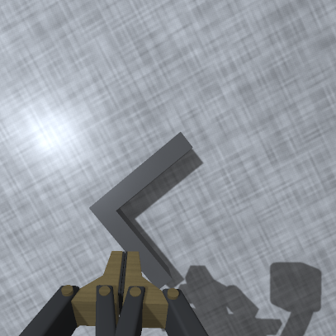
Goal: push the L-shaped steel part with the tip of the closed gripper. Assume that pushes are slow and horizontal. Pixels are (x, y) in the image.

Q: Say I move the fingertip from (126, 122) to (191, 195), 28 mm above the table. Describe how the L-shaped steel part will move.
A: It slides, and turns clockwise by about 50° (seen from above).
